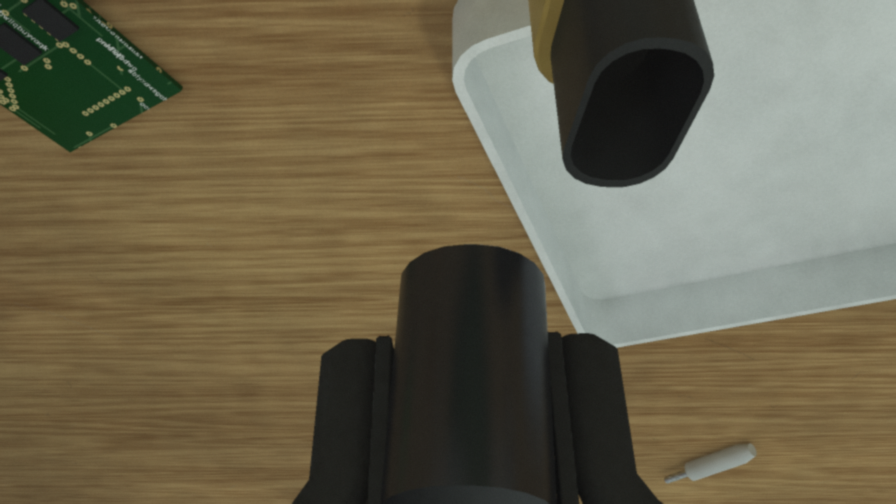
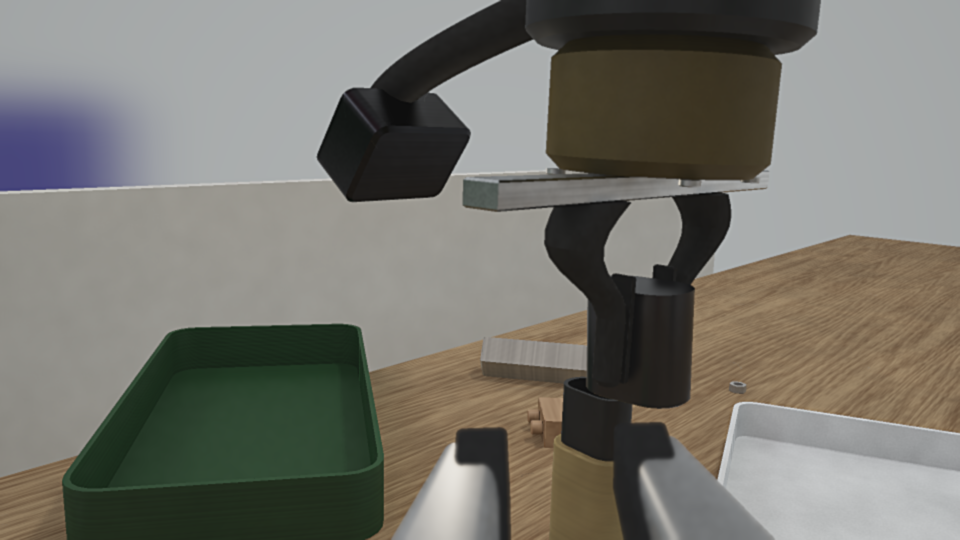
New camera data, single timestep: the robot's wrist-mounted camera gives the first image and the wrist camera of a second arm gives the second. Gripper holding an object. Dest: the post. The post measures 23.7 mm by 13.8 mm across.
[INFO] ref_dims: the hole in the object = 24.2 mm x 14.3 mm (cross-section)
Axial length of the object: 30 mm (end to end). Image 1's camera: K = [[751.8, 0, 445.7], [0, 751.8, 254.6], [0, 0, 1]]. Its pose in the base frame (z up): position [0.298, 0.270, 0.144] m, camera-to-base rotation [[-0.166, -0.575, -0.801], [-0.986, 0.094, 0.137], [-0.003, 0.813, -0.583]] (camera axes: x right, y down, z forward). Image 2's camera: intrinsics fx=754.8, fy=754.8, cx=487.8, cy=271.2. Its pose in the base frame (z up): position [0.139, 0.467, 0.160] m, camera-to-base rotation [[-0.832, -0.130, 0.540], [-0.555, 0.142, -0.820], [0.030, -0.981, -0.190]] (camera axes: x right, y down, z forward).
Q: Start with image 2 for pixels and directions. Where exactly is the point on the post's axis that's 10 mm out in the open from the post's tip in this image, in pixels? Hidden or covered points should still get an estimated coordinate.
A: (599, 357)
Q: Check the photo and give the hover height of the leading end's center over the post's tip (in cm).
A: 1.0
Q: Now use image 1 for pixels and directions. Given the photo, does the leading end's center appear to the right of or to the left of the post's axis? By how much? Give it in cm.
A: 2.2 cm left
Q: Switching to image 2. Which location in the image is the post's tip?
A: (597, 388)
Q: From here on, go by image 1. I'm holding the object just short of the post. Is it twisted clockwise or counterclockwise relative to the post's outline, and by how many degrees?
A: Counterclockwise, 8.9 degrees.
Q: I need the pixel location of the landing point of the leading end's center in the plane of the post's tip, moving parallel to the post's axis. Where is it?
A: (471, 247)
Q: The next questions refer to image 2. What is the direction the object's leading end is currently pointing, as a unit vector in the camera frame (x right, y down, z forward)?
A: [0.01, 0.98, 0.20]
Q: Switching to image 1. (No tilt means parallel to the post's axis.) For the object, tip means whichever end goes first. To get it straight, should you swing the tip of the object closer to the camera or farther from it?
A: closer
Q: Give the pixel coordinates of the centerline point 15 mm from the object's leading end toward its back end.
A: (470, 409)
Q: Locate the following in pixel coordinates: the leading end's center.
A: (472, 308)
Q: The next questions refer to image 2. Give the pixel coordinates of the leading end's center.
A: (637, 391)
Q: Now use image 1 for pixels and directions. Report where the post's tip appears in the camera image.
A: (633, 120)
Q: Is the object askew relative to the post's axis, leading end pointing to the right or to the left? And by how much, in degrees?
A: 1.6 degrees right
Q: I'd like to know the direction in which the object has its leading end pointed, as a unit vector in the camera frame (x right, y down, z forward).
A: [0.04, -0.80, 0.61]
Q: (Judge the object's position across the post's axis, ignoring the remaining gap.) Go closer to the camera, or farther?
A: Closer.
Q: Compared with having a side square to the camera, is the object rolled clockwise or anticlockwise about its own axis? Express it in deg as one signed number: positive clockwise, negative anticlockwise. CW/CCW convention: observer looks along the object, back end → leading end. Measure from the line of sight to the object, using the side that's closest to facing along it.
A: -1.1
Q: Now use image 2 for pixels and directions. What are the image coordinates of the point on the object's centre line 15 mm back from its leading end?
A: (638, 338)
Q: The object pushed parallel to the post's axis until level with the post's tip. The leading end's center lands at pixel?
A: (634, 426)
